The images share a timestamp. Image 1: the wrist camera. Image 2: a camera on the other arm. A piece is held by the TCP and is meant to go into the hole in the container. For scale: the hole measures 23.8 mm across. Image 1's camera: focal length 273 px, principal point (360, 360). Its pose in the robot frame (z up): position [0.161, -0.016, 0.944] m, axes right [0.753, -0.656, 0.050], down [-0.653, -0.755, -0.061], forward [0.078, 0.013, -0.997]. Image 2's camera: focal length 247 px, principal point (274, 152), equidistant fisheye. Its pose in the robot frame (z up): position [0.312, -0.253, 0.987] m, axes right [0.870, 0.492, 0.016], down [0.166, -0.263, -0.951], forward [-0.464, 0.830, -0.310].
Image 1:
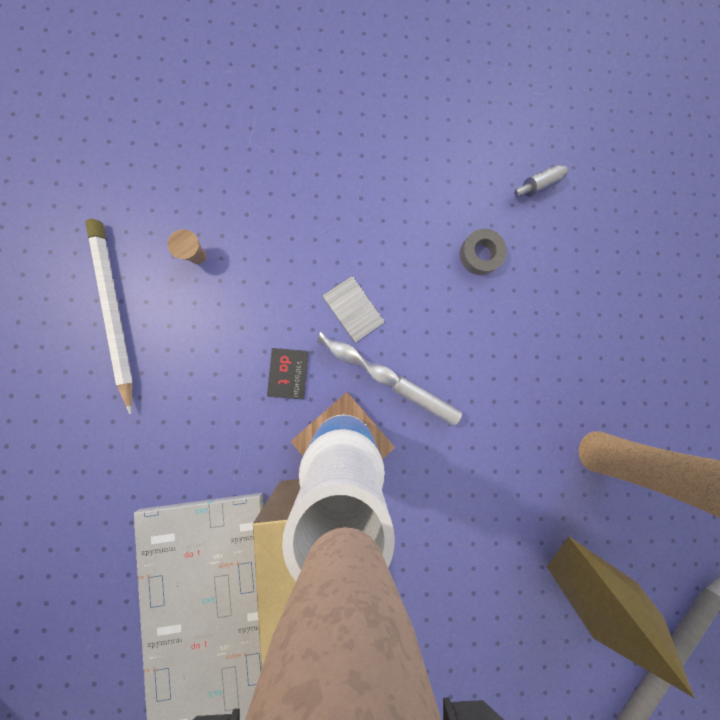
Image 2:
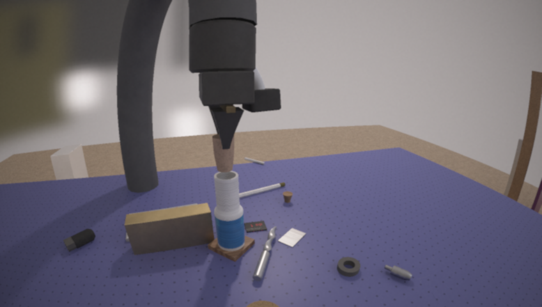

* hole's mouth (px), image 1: (339, 541)
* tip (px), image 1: (344, 568)
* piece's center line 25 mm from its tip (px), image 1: (343, 695)
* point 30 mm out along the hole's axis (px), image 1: (333, 661)
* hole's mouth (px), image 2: (226, 175)
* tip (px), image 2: (224, 169)
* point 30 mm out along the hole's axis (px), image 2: (224, 151)
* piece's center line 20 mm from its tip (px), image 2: (224, 153)
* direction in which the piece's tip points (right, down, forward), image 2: [-0.01, 0.95, 0.31]
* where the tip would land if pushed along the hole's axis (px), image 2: (225, 175)
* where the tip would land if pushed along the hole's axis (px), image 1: (344, 546)
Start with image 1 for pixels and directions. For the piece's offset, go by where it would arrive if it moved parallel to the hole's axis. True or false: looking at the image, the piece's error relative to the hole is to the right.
True
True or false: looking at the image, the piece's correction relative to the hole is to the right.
False
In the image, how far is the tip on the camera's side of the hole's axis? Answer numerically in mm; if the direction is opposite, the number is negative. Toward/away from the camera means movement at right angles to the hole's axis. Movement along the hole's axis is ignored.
-1.2
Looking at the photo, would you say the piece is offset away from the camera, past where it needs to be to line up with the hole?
Yes
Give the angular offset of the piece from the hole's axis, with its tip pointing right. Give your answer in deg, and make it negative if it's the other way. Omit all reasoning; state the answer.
0
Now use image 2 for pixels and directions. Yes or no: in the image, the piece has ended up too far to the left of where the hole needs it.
Yes
